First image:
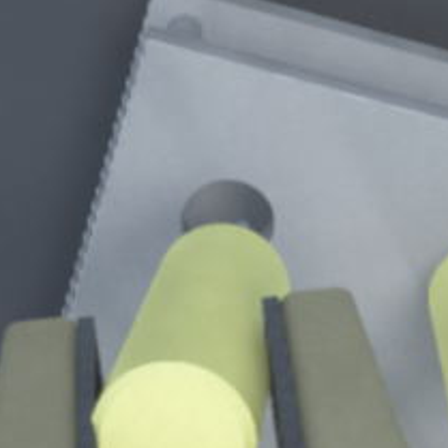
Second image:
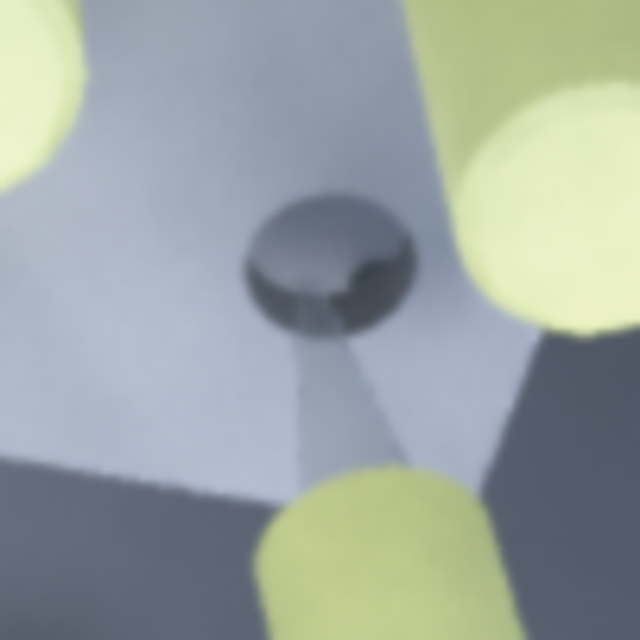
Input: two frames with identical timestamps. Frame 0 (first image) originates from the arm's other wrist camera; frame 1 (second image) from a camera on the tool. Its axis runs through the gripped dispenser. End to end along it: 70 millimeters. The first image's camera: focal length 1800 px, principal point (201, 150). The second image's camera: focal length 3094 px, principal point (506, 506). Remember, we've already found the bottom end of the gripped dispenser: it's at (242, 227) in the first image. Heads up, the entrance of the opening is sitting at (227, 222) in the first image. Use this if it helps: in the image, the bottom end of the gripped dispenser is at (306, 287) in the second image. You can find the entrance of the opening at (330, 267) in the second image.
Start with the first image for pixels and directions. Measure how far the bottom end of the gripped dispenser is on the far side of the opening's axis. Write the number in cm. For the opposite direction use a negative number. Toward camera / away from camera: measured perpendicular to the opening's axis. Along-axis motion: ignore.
-0.02
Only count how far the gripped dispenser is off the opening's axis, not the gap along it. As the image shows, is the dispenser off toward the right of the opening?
Yes
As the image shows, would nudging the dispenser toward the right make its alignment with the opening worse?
Yes
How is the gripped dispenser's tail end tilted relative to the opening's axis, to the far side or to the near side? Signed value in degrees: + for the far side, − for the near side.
-8
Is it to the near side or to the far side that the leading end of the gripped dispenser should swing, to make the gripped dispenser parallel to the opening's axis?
Near side
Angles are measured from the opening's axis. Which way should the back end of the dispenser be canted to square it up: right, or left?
It should be canted right.
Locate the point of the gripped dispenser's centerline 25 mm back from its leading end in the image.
(222, 288)
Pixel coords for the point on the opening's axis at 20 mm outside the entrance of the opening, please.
(225, 293)
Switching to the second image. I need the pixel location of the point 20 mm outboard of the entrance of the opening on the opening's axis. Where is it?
(359, 441)
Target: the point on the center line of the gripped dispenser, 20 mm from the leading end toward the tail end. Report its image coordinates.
(359, 496)
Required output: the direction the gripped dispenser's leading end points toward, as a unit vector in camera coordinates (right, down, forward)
[-0.21, -0.71, 0.67]
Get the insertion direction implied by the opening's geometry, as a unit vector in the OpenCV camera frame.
[-0.14, -0.61, 0.78]
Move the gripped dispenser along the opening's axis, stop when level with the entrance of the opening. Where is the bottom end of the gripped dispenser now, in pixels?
(303, 271)
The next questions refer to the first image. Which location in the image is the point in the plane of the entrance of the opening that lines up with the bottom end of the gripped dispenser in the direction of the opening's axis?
(242, 221)
